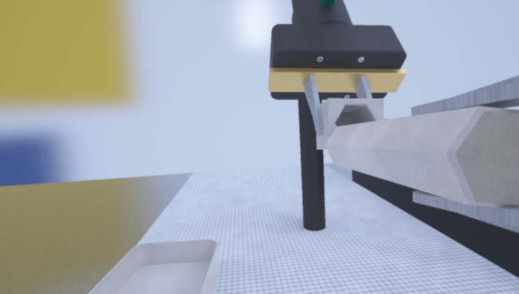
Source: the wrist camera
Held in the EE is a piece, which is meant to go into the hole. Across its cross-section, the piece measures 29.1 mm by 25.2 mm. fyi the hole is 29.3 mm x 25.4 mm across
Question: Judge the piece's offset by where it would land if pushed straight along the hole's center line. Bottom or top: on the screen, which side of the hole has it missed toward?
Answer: bottom
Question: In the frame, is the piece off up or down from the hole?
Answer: down
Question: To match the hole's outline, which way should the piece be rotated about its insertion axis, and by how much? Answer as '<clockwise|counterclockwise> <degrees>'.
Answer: counterclockwise 4.8
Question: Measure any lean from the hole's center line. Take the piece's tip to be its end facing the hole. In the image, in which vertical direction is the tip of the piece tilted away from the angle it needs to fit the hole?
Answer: Up
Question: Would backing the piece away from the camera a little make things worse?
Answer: No
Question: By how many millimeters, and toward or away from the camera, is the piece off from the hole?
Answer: 12.4 mm toward the camera.
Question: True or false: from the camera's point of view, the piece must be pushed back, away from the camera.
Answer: True
